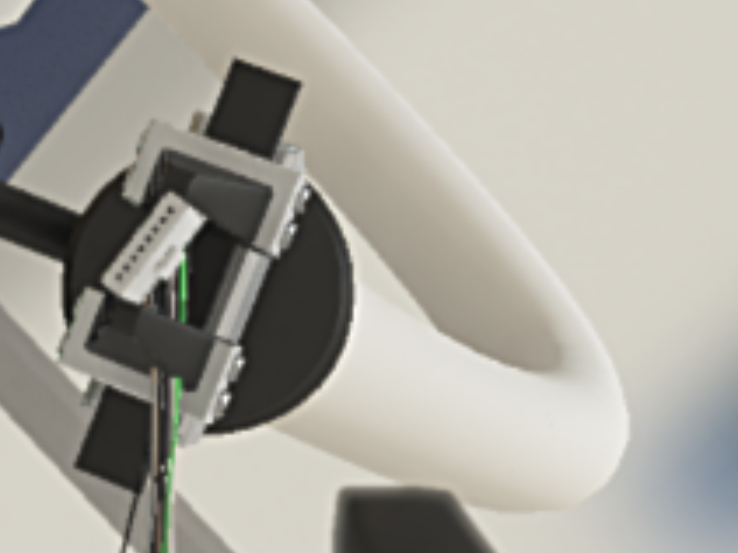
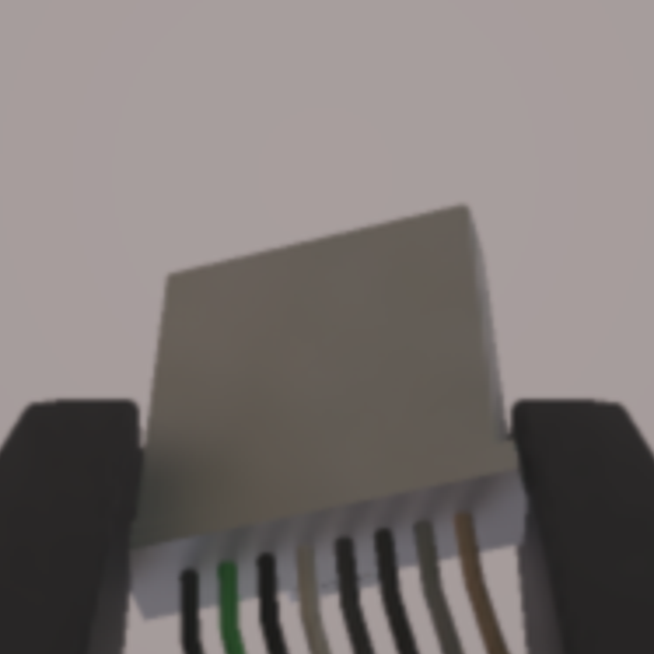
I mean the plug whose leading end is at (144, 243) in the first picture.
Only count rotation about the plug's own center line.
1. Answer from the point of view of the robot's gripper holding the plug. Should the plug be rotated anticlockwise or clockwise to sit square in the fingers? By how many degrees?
clockwise, 16°
